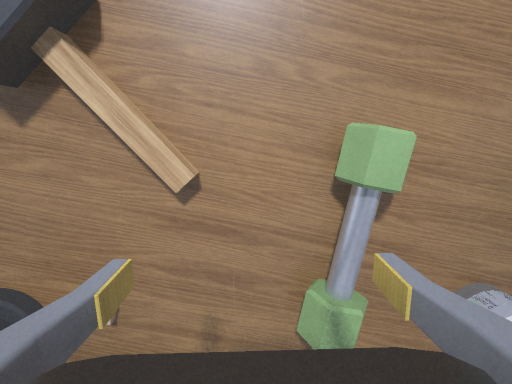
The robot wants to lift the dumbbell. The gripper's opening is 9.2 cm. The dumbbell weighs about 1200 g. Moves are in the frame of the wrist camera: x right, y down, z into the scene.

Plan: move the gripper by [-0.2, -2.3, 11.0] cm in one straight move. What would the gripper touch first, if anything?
Nothing

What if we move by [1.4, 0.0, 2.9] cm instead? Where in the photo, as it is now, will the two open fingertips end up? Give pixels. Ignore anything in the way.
[187, 255] and [377, 251]

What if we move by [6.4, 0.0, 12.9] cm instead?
[276, 229] and [387, 226]

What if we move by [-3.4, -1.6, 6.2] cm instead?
[119, 216] and [273, 213]

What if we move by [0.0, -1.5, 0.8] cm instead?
[141, 231] and [365, 226]

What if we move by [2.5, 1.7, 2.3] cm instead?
[207, 296] and [406, 291]

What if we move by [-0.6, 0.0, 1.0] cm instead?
[129, 265] and [349, 260]

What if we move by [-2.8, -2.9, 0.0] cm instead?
[60, 198] and [301, 193]

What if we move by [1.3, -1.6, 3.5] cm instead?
[189, 221] and [371, 217]
